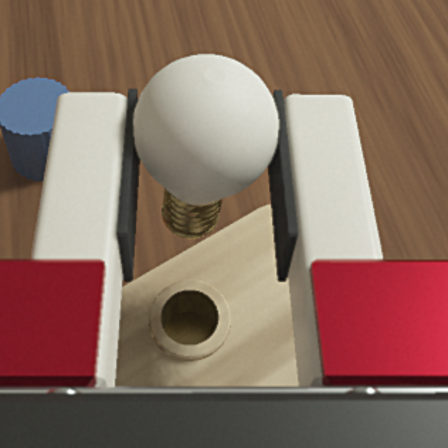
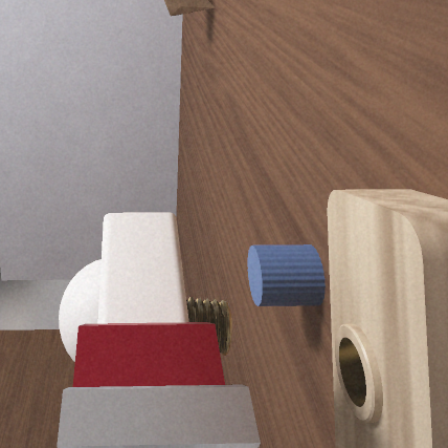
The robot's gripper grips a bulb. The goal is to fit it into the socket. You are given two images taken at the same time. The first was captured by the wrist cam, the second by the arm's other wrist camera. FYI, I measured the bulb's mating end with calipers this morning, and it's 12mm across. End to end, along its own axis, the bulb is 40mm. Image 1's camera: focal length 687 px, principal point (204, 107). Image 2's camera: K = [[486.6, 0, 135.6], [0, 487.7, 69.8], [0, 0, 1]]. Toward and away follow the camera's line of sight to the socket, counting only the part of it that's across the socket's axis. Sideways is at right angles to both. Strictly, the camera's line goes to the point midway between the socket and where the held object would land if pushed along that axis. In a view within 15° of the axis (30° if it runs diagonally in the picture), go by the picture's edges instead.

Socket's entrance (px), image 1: (189, 316)
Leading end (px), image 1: (189, 215)
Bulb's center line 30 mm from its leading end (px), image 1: (207, 116)
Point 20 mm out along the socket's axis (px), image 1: (190, 276)
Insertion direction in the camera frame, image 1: [-0.02, 0.64, 0.76]
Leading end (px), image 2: (226, 327)
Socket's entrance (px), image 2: (351, 371)
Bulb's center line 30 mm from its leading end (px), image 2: (101, 313)
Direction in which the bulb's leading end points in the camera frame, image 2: [0.99, 0.12, 0.01]
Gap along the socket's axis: 26 mm
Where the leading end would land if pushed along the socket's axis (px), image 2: (333, 326)
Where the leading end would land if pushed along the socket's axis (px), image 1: (188, 273)
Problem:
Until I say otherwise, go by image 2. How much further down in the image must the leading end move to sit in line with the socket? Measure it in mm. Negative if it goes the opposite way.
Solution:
9
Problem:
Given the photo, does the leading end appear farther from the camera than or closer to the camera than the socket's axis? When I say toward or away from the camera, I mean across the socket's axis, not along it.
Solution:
Farther
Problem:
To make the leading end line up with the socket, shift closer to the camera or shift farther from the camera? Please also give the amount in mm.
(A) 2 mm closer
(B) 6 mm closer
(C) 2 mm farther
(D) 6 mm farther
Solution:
B
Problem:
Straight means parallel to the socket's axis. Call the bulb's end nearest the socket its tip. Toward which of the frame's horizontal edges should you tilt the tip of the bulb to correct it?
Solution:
Toward the top edge
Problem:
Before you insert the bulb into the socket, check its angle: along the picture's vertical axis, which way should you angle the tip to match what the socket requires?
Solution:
Up
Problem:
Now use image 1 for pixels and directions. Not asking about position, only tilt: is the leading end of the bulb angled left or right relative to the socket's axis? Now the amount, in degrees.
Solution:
Left, 6°
